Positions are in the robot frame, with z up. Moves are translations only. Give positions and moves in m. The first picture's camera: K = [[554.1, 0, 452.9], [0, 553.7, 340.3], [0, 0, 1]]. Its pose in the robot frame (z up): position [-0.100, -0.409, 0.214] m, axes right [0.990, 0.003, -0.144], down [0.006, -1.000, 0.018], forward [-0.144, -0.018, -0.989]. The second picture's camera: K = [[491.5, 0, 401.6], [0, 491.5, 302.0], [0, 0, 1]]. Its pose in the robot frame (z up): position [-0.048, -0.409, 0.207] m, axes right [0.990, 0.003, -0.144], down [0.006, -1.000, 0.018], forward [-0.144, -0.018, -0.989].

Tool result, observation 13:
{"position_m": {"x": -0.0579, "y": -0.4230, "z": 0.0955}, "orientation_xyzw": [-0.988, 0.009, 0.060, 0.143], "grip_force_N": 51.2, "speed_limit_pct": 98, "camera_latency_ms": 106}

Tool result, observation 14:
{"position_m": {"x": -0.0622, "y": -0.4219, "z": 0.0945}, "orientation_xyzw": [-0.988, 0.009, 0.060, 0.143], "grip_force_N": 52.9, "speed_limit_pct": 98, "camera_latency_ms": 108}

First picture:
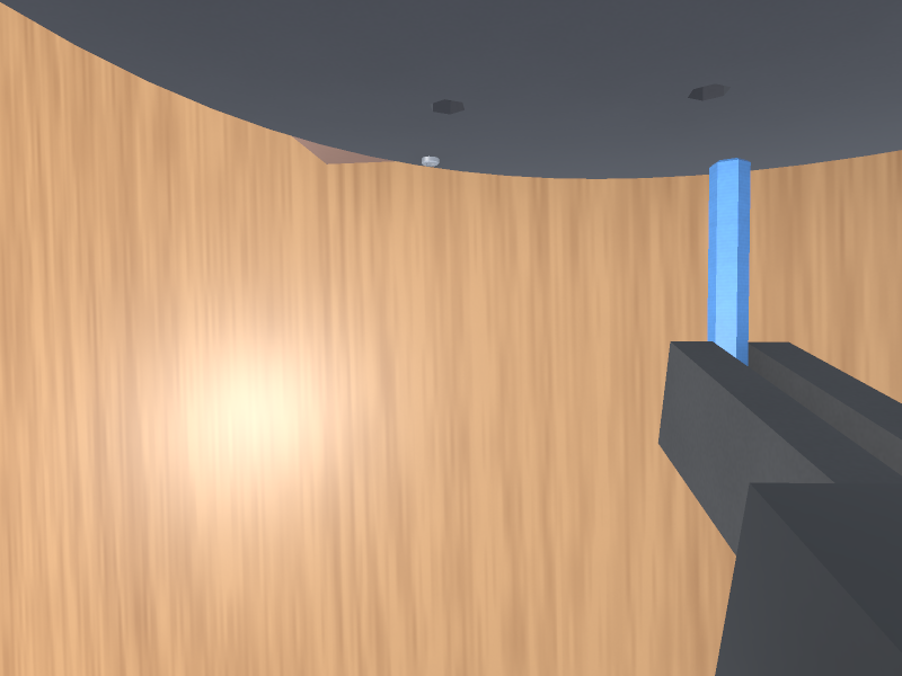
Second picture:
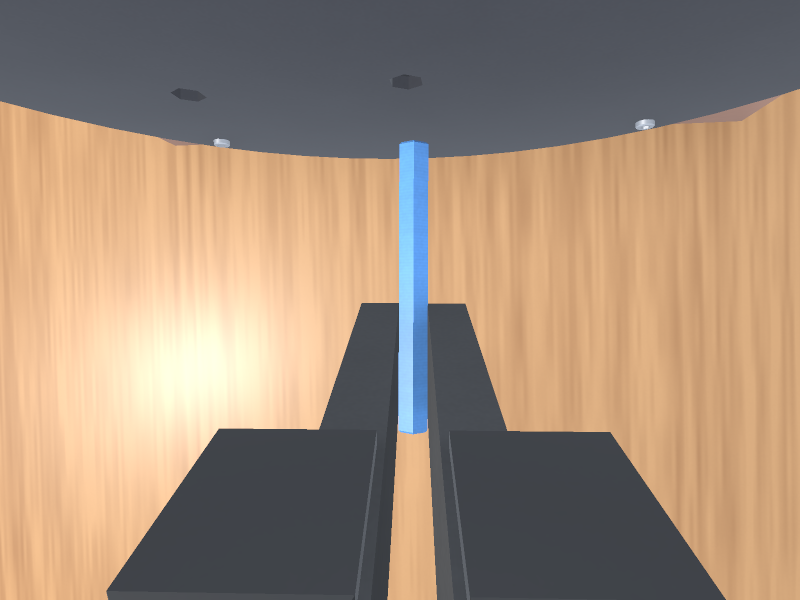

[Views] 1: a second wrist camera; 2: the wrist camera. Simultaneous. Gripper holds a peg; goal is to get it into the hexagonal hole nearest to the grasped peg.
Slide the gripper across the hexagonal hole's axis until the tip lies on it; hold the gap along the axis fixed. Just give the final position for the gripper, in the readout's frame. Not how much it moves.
{"x": -0.0647, "y": -0.4219, "z": 0.0892}
